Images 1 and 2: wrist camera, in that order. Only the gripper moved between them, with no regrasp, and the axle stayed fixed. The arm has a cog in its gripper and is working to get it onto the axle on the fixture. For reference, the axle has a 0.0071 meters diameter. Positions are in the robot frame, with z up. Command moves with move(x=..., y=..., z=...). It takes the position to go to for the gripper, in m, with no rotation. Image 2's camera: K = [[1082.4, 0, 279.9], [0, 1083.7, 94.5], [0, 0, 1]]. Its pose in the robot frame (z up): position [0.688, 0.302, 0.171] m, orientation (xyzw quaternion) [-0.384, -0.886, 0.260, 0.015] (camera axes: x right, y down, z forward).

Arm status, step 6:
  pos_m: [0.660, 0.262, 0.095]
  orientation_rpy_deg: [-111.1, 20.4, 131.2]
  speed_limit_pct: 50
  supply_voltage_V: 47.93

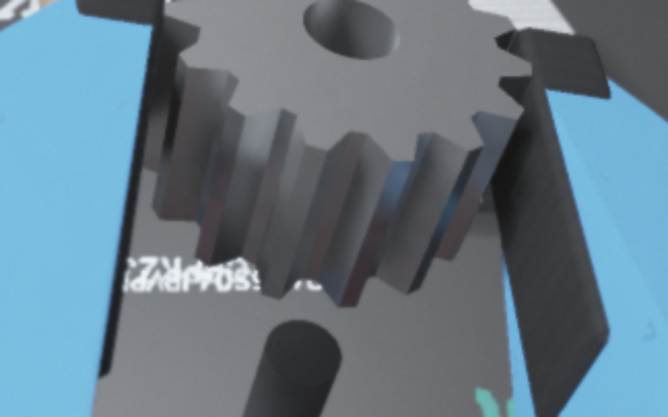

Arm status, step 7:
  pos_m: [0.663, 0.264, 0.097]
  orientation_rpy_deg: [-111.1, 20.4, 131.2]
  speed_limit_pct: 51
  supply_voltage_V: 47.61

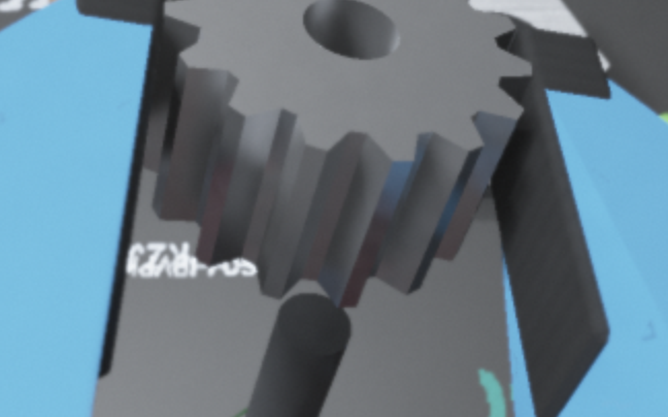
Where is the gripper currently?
[0.663, 0.264, 0.097]
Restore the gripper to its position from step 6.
move(x=0.660, y=0.262, z=0.095)
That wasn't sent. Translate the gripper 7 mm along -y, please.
move(x=0.663, y=0.257, z=0.097)
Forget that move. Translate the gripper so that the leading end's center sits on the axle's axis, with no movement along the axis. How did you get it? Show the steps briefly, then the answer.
Now at [0.663, 0.264, 0.097]
Move by [-0.002, 0.004, -0.001]
x: 0.663 - 0.002 = 0.661
y: 0.264 + 0.004 = 0.268
z: 0.097 - 0.001 = 0.096
Final answer: move(x=0.661, y=0.268, z=0.096)
